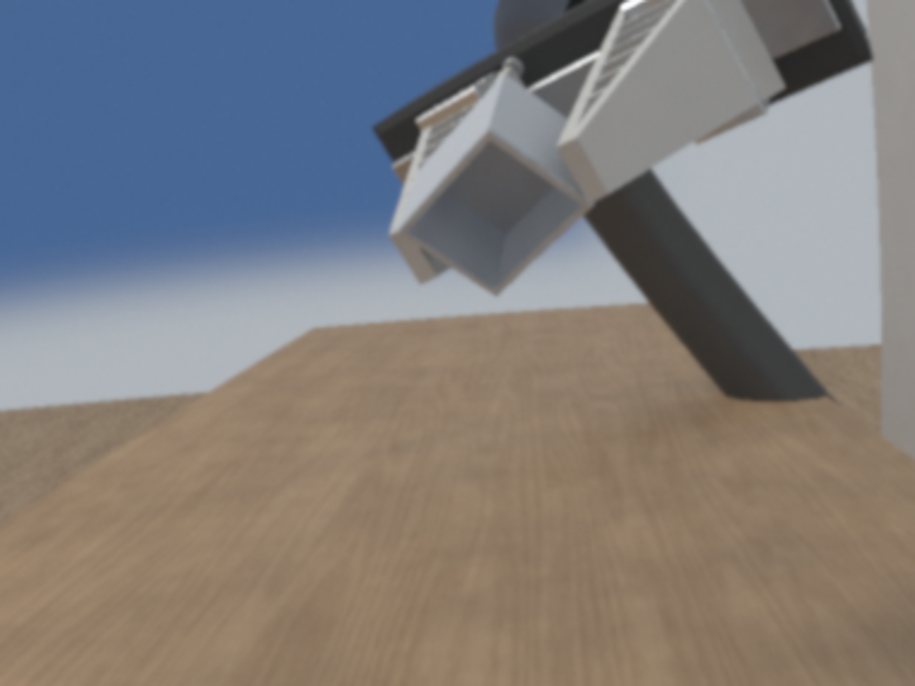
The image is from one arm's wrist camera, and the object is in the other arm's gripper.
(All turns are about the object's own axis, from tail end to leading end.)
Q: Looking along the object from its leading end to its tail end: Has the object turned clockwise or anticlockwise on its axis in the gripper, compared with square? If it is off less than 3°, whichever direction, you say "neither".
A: Anticlockwise
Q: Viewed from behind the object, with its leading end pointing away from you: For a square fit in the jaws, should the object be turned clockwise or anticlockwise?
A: Anticlockwise
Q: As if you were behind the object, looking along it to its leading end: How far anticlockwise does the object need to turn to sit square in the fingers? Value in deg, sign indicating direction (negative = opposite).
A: 18
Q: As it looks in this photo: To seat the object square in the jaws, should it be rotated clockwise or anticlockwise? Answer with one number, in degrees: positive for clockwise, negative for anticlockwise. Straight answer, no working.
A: 18
